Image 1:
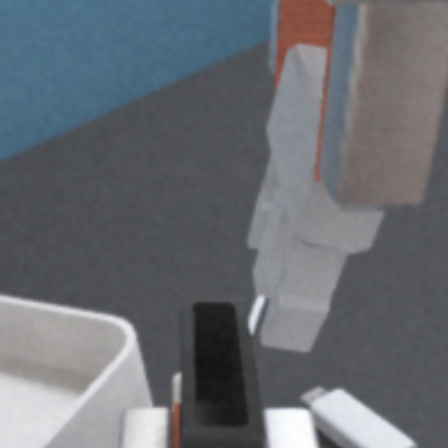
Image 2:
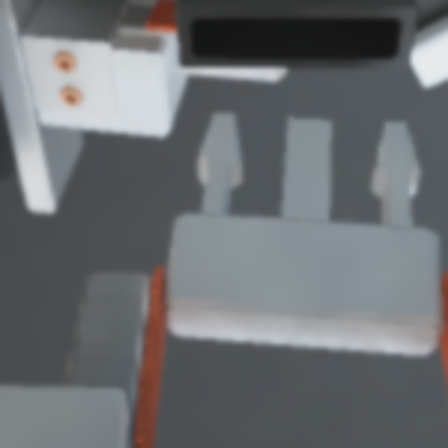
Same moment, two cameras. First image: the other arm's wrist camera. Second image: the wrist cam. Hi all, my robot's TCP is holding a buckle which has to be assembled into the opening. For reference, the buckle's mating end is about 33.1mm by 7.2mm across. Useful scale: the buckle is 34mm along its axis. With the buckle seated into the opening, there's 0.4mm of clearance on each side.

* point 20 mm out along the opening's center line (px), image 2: x=299, y=119
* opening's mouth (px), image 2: x=295, y=39
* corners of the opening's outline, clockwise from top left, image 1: x=193, y=302, x=234, y=302, x=249, y=427, x=195, y=426
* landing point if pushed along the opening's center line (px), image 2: x=305, y=82
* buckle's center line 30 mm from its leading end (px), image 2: x=301, y=303
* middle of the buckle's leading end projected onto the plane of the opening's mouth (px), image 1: x=269, y=349
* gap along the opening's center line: 12.5 mm
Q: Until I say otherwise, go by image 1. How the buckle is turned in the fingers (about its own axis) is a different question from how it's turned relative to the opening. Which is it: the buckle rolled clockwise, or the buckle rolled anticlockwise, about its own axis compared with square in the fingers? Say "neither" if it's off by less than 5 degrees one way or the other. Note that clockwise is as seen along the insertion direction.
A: neither
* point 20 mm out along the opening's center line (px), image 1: x=222, y=254
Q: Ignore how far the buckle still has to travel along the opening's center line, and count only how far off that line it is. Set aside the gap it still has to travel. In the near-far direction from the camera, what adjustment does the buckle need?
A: Move it nearer the camera.
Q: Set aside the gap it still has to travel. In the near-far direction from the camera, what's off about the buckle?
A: It's too far from the camera.
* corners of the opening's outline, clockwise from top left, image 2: x=189, y=18, x=403, y=18, x=397, y=59, x=191, y=58
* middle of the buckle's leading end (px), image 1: x=275, y=289
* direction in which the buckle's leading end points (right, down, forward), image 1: [-0.15, 0.79, 0.59]
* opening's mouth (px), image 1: x=217, y=356
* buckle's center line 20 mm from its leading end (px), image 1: x=311, y=179
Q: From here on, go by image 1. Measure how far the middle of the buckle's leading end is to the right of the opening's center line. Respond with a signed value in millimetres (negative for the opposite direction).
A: 8.8
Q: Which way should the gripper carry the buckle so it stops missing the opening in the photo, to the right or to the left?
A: It should carry it to the left.
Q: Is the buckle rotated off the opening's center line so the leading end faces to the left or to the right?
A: left
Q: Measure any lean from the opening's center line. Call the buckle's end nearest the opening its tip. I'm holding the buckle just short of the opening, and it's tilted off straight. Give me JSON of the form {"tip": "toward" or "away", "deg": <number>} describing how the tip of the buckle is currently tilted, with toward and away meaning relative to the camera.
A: {"tip": "away", "deg": 2.6}
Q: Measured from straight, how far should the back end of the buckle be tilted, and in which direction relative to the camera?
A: 2.6°, away from the camera
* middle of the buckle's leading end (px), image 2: x=308, y=132
